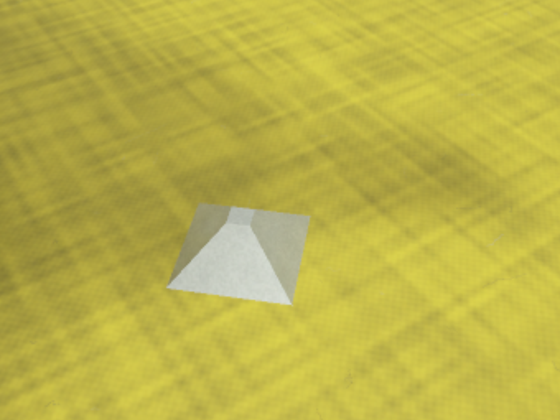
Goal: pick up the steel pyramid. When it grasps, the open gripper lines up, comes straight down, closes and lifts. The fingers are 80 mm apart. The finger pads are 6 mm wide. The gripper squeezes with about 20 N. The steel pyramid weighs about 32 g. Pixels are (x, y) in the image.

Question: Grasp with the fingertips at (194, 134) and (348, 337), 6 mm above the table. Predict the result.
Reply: It slips out of the fingers as they lift.
